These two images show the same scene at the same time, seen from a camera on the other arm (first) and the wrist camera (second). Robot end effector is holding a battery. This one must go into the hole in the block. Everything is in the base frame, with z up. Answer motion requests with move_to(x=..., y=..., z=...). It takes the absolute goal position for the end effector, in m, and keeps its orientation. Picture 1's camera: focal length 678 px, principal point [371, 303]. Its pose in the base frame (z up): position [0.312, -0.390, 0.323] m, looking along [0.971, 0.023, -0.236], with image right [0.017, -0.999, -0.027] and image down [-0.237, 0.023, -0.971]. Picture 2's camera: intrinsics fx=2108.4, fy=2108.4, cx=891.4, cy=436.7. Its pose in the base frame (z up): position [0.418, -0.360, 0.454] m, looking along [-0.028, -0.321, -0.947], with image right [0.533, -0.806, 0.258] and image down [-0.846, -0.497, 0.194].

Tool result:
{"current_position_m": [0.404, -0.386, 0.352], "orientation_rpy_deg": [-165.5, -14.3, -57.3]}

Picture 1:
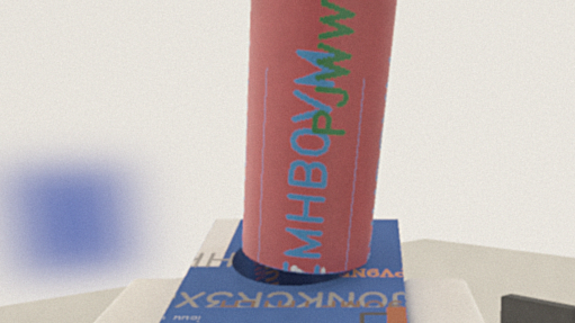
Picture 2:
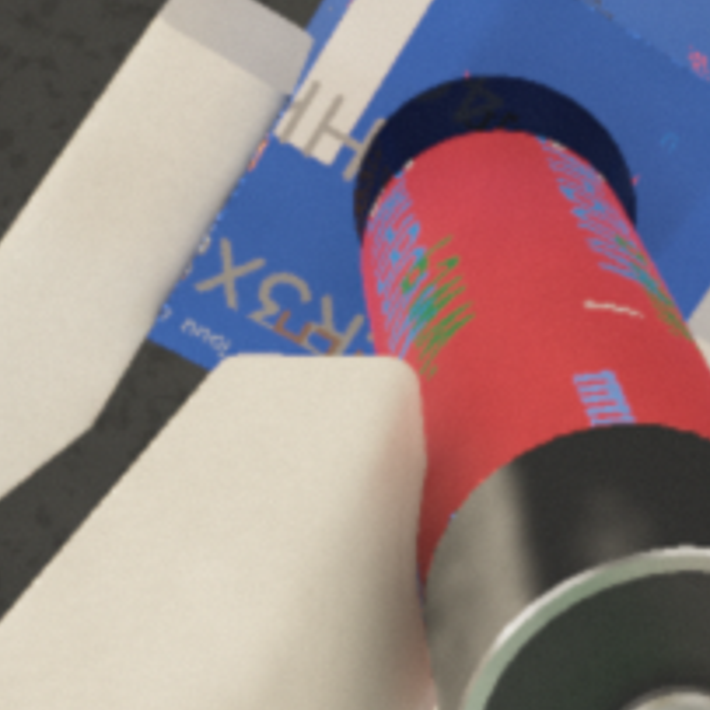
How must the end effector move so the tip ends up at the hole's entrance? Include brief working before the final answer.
Now at [0.404, -0.386, 0.352]
Move by [0.003, 0.002, -0.001]
x: 0.404 + 0.003 = 0.407
y: -0.386 + 0.002 = -0.384
z: 0.352 - 0.001 = 0.351
=> move_to(x=0.407, y=-0.384, z=0.351)
